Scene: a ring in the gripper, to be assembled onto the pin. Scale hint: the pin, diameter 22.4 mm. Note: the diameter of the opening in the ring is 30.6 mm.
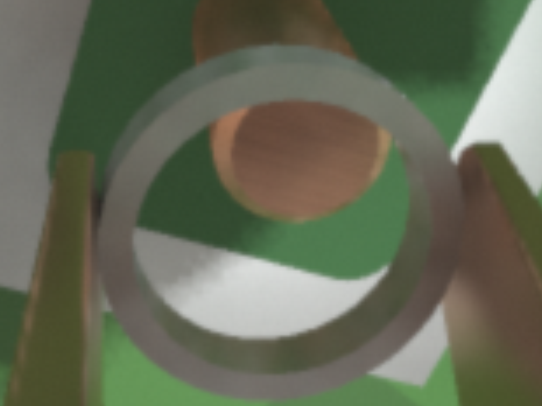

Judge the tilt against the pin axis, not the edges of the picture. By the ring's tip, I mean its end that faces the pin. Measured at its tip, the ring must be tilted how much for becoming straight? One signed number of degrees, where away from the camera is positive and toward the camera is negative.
-5°

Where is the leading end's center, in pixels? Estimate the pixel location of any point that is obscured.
(271, 217)

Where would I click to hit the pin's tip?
(305, 150)

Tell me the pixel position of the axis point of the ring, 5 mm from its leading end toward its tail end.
(279, 236)

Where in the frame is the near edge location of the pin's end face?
(284, 84)

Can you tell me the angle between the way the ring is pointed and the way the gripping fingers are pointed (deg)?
28 deg

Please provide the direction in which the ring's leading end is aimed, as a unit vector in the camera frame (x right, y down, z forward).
[-0.10, -0.45, 0.89]

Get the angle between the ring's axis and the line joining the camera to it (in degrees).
26 deg

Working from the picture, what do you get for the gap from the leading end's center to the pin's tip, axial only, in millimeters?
15.7 mm

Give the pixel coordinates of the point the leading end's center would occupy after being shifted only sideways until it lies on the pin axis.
(329, 212)

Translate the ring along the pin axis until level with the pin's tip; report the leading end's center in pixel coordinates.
(254, 155)

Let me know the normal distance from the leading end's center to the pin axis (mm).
6.3 mm
